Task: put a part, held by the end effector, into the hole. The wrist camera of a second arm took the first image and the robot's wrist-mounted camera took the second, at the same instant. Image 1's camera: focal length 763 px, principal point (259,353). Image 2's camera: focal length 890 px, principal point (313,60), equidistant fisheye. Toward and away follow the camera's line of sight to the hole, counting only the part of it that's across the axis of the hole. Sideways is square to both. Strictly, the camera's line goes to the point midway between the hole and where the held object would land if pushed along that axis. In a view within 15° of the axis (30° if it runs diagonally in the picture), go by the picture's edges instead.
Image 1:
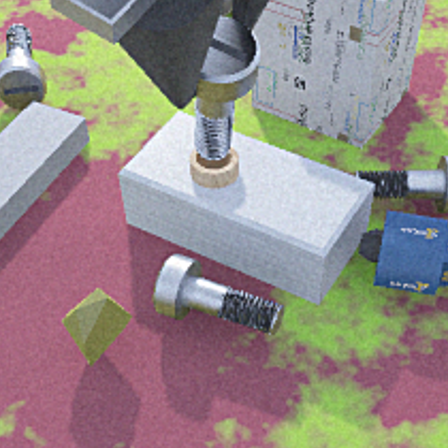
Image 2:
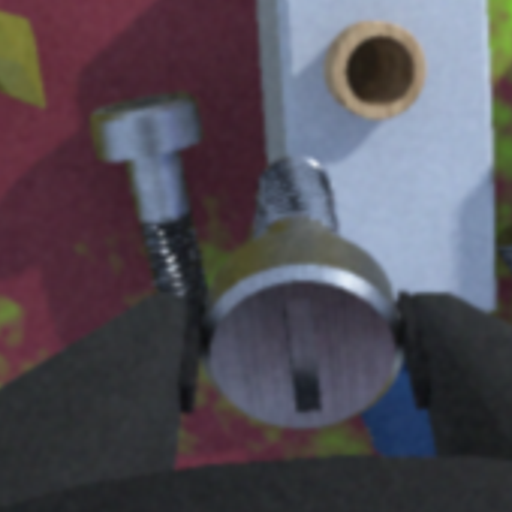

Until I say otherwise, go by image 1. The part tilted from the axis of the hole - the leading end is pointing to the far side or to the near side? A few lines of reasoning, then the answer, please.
If it were straight, the part would be seen about 51° from end-on
It's seen about 36° from end-on
Its rear end leans 51 - 36 = 15° to the near side, so its leading end points to the far side
So: far side

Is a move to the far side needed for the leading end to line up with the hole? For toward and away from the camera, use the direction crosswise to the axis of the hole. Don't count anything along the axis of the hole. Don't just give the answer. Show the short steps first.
Image 1: leading end at (212,146), hole at (213,157)
Image 2: leading end at (294,189), hole at (380,71)
Let g be the gap along the axis, d the offset away from image 1's camera, and s the offset to the right in image 1
s ≈ -0.3 mm
In image 1 it looks 3.6 mm out along the axis: 0.77 g + 0.64 d = 3.6
In image 2 it looks 21.4 mm across the axis (down is positive): -0.81 d + 0.59 s = 21.4
Solving: g = 26.8 mm, d = -26.6 mm
So: yes
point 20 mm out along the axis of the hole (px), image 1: (211,112)
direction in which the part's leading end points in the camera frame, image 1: [-0.10, 0.35, 0.93]
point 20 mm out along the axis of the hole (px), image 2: (414,81)
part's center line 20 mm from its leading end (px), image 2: (297,251)
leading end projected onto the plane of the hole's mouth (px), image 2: (266,157)
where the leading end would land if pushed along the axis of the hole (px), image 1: (215,207)

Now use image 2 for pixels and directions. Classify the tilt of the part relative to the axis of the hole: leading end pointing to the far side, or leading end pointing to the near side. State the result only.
far side

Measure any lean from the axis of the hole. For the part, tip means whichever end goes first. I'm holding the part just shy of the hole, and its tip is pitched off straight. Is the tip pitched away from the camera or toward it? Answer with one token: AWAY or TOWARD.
AWAY
